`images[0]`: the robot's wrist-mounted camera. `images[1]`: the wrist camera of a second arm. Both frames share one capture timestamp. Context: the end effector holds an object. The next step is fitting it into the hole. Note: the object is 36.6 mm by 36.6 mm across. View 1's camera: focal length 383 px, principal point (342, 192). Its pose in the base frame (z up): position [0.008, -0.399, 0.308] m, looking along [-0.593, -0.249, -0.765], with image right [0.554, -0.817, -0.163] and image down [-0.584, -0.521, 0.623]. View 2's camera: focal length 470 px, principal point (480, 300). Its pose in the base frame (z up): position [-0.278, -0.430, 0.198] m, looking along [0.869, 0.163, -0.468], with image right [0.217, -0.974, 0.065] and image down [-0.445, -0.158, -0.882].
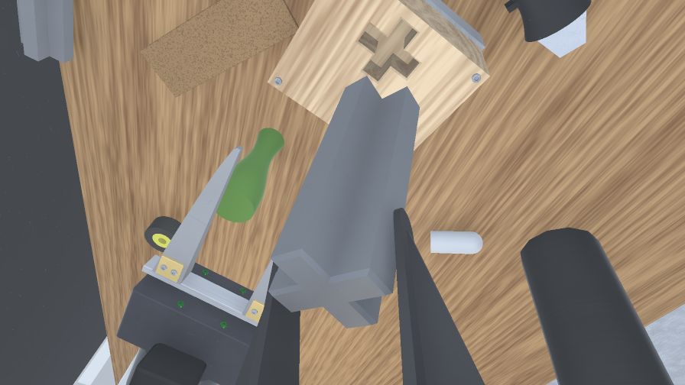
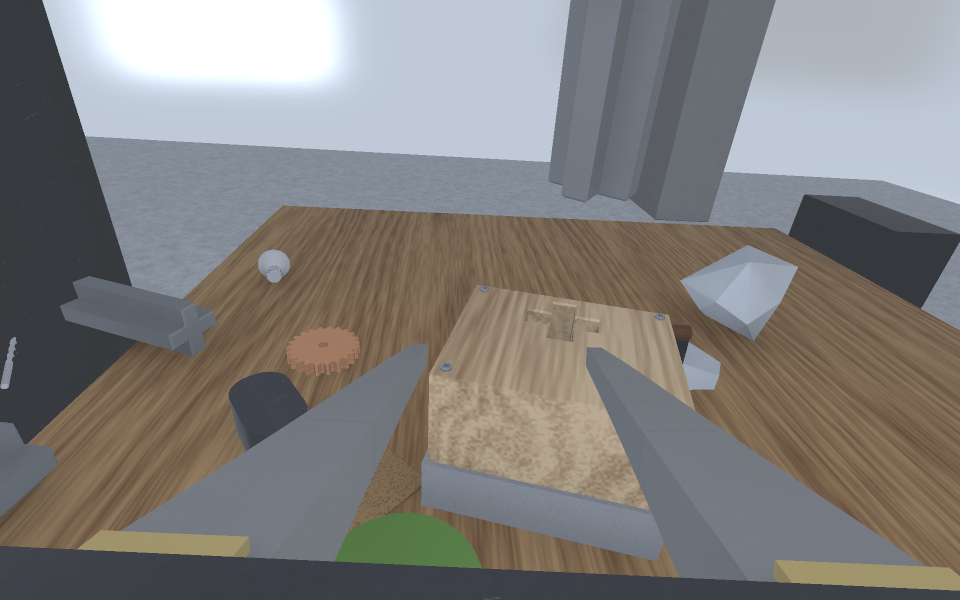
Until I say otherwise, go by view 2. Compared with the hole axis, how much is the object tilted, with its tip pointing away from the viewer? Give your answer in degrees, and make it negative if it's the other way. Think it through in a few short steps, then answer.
If it were straight, the object would be seen about 77° from end-on
It's seen about 71° from end-on
Its tail end leans 77 - 71 = 6° toward the viewer, so its tip points away from the viewer
Final answer: 6

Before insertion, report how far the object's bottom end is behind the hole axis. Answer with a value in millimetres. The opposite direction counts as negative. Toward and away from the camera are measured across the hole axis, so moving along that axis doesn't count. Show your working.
View 2: tip at (590, 188), hole at (562, 320)
View 1: tip at (378, 112), hole at (388, 52)
Let g be the gap along the axis, d the offset away from view 2's camera, and s the offset to the right in view 2
s ≈ 2.5 mm
In view 2 it looks 59.1 mm out along the axis: 0.87 g + 0.49 d = 59.1
In view 1 it looks 26.2 mm out along the axis: 0.33 g - 0.83 d + 0.44 s = 26.2
Solving: g = 69.4 mm, d = -2.6 mm
Final answer: -2.6

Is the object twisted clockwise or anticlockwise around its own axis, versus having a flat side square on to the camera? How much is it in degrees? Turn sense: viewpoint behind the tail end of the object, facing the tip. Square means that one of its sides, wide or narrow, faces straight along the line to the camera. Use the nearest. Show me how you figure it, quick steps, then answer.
Across its tip, its midline runs from (555, 180) to (628, 198)
Square to the camera, that would run from (552, 184) to (630, 193)
So it's rolled about 20° clockwise
Final answer: Clockwise, 20°

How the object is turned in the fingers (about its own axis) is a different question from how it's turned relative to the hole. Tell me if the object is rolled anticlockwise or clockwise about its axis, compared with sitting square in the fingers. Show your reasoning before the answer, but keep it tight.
Across its tip, its midline runs from (555, 180) to (628, 198)
Square in the fingers, that would run from (559, 178) to (625, 200)
So it's rolled about 10° anticlockwise
Final answer: Anticlockwise

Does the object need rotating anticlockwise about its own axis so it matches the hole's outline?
Yes

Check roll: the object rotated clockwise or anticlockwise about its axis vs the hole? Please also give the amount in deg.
Clockwise, 21°

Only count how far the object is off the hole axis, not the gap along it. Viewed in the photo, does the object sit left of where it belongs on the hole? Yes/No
No
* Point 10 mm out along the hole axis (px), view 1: (387, 58)
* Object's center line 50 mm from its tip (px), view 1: (357, 184)
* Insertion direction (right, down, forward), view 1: [0.16, -0.62, 0.77]
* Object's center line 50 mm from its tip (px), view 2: (613, 62)
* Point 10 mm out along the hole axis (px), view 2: (565, 303)
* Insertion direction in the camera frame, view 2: [-0.06, 0.88, 0.47]
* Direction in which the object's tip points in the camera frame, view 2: [-0.04, 0.83, 0.55]
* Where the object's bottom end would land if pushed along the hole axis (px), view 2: (567, 324)
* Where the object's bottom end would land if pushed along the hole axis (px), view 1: (388, 59)

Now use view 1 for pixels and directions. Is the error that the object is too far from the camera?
Yes

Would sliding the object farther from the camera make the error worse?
Yes
